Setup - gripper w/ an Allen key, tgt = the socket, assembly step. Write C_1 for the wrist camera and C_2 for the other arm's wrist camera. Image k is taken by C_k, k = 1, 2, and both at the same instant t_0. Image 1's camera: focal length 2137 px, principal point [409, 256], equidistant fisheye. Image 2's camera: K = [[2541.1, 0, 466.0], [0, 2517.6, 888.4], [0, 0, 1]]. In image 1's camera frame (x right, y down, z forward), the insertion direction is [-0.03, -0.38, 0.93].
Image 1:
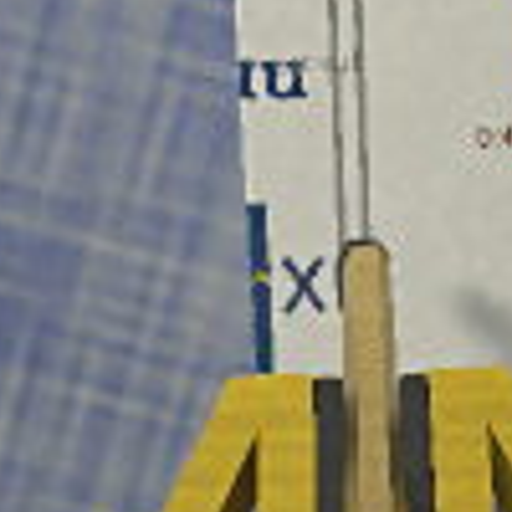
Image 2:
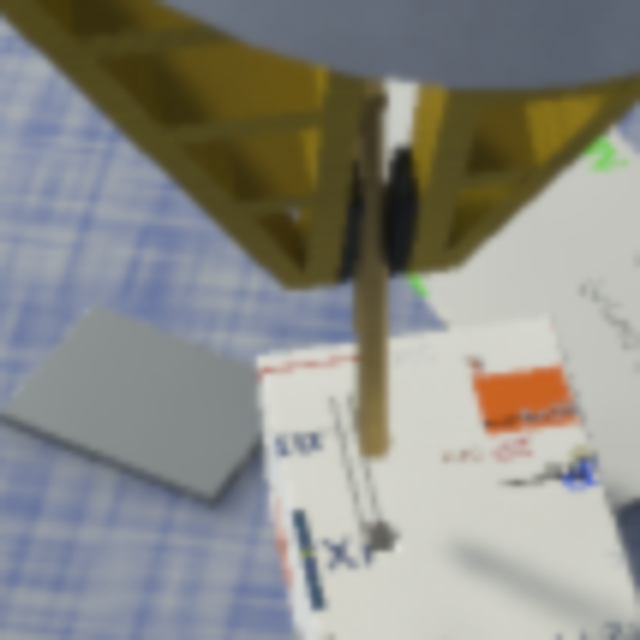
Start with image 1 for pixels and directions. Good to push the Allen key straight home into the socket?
Not yet. Shift the Allen key 0.38 cm farther from the camera. Then guide it straight in.
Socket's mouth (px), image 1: [365, 265]
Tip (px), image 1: [366, 263]
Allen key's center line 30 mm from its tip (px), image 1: [373, 462]
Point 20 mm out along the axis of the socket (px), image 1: [367, 381]
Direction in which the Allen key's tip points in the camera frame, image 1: [-0.03, -0.37, 0.93]
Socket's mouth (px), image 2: [381, 536]
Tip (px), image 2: [374, 450]
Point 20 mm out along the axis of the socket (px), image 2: [377, 398]
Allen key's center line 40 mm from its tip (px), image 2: [367, 133]
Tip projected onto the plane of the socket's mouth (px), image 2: [376, 509]
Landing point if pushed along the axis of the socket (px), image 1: [365, 217]
